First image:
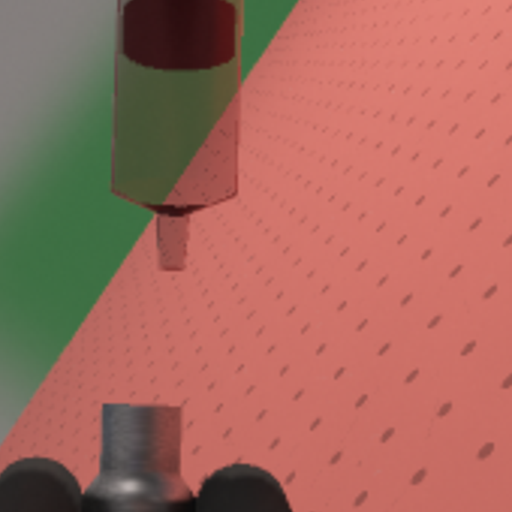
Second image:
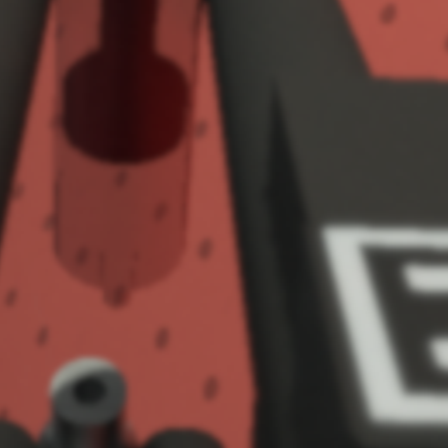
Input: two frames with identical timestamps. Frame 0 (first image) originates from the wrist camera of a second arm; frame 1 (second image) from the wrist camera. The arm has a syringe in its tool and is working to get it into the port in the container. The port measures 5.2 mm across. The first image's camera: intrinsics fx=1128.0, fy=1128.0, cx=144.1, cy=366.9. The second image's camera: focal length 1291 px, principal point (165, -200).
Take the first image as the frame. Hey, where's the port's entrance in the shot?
(142, 405)

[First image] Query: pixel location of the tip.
(171, 268)

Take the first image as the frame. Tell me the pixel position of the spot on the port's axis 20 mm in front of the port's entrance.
(146, 267)

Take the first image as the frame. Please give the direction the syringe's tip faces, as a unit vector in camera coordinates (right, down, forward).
[-0.03, 1.00, -0.06]

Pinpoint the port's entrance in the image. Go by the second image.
(89, 390)

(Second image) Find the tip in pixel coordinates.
(116, 298)

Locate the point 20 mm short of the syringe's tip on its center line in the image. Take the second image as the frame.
(121, 190)

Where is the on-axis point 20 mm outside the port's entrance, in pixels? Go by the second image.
(92, 292)

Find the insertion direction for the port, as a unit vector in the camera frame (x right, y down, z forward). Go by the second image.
[-0.05, 0.90, 0.44]

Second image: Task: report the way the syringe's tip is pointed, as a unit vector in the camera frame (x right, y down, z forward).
[-0.05, 0.90, 0.44]

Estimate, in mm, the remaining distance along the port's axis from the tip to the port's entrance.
20 mm

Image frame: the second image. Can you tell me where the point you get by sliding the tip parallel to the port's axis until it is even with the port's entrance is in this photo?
(113, 395)

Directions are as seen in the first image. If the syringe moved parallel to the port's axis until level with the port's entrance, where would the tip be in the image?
(167, 406)

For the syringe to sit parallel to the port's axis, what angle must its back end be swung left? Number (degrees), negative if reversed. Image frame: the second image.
0
